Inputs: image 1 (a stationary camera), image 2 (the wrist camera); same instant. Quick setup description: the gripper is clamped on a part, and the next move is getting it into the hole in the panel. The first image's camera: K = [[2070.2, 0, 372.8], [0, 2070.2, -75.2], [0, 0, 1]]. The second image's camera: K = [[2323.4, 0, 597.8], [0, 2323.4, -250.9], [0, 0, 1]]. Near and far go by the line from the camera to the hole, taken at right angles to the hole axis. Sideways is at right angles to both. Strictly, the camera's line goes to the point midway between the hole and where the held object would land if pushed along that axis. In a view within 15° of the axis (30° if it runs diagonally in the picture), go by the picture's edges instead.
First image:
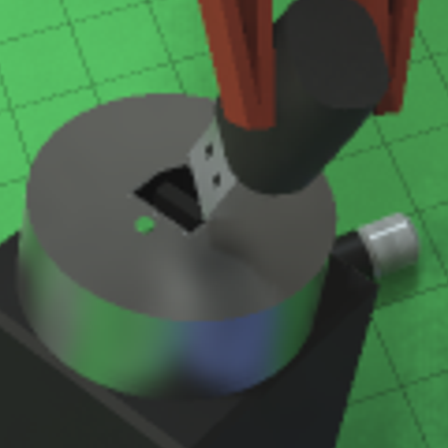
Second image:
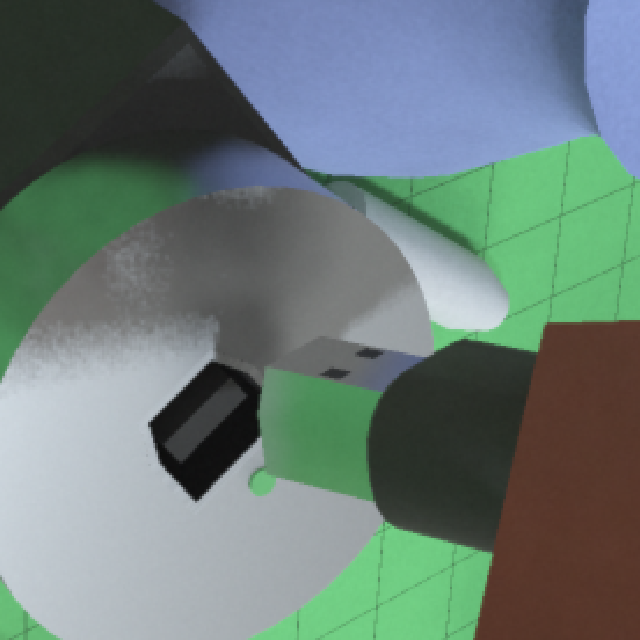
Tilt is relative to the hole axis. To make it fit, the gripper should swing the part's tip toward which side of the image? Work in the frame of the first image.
Right

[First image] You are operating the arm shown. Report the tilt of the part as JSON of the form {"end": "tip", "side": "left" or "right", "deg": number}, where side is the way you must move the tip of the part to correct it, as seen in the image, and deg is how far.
{"end": "tip", "side": "right", "deg": 14}
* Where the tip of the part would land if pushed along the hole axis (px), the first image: (219, 218)

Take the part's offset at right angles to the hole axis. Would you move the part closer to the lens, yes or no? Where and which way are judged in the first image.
No
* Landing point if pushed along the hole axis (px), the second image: (261, 369)

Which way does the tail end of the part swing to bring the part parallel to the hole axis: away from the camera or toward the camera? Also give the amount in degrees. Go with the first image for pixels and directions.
Away, 16 degrees
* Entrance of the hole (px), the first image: (183, 195)
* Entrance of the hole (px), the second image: (210, 424)
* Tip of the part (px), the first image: (226, 185)
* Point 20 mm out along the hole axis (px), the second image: (346, 552)

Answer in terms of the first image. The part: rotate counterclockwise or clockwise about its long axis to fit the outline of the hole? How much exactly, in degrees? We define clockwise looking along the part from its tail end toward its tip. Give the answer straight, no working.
Counterclockwise, 33 degrees

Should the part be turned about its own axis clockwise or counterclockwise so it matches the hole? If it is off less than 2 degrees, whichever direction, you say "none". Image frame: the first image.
Counterclockwise
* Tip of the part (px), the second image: (296, 400)
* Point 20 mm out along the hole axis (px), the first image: (207, 65)
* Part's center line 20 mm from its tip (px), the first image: (292, 104)
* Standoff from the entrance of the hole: 5.4 mm
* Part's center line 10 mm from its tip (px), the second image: (407, 425)
